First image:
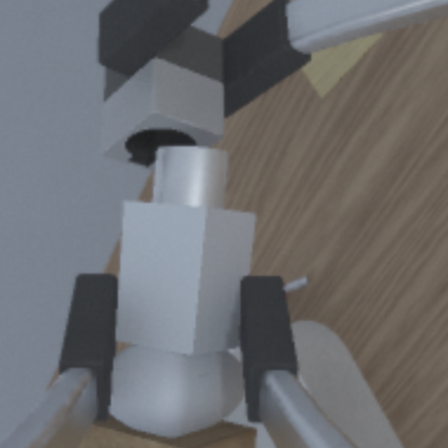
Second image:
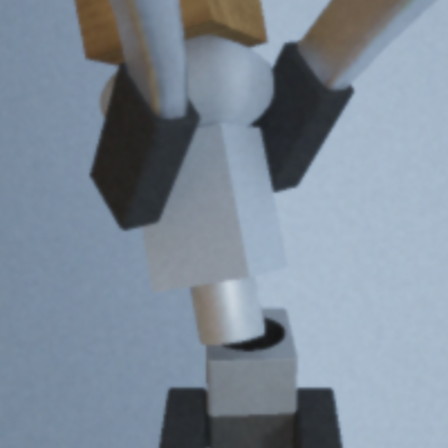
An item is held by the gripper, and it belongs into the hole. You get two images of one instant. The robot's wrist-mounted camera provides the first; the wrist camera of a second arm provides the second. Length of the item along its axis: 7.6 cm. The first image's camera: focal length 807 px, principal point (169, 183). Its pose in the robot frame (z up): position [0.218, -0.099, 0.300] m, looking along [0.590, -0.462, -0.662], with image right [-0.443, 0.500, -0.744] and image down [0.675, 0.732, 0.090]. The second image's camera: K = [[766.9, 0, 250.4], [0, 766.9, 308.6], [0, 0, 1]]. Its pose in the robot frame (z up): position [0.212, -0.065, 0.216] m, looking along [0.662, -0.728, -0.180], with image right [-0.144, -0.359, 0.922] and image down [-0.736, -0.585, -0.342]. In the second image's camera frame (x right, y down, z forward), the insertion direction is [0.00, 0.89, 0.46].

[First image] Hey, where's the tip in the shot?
(196, 149)
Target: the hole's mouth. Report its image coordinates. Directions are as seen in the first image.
(161, 146)
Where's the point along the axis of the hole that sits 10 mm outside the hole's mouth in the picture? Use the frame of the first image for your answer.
(160, 187)
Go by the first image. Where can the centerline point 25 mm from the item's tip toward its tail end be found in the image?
(186, 268)
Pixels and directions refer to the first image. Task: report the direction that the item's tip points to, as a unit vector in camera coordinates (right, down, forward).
[0.09, -0.99, 0.05]
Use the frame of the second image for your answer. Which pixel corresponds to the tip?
(232, 338)
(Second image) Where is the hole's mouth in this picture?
(249, 332)
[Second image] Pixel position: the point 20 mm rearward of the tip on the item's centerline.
(215, 240)
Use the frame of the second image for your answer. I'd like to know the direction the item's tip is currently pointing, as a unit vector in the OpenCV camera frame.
[0.17, 0.98, 0.10]
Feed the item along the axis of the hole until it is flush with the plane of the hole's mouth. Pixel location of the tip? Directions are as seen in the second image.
(232, 352)
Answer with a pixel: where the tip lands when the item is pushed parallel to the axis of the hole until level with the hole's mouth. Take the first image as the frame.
(196, 135)
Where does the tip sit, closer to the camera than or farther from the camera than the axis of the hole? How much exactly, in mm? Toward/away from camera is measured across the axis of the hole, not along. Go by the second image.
8.3 mm closer
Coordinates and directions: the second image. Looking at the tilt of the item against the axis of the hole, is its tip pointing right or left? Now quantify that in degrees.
10° right
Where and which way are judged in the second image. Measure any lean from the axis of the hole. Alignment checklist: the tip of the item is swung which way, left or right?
right
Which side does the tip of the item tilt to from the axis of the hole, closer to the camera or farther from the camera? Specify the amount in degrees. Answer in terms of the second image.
22° closer
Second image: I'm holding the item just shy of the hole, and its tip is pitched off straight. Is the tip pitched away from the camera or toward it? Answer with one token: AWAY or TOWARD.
TOWARD
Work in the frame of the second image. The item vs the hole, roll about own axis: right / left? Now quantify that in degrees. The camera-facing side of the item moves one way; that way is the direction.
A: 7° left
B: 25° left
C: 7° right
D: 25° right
B
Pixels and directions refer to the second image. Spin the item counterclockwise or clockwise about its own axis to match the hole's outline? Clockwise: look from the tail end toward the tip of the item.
counterclockwise
